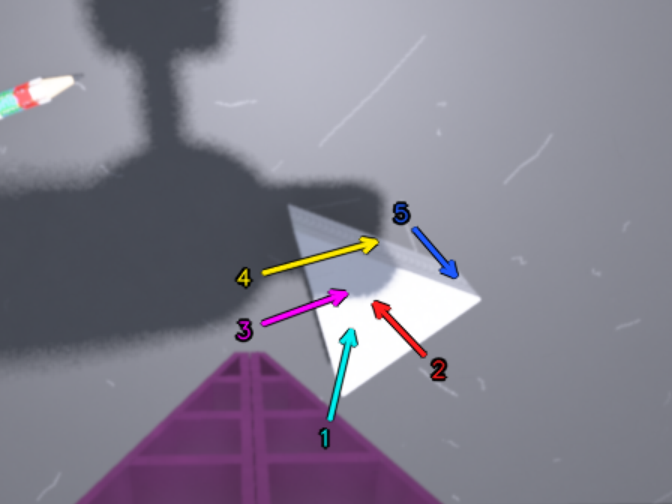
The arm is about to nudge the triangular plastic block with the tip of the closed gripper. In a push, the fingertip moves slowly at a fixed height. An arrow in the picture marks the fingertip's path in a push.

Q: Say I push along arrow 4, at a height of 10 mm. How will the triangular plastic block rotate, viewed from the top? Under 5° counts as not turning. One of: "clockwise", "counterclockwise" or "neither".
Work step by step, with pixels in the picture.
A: The push goes from (264, 272) to (375, 242).
In the picture, it goes mostly right.
The center of mass is at (365, 294). Projected to the push's height, it's at (362, 288).
The push's line passes above the center of mass.
Pushing right, above the center of mass, turns it clockwise.
Answer: clockwise
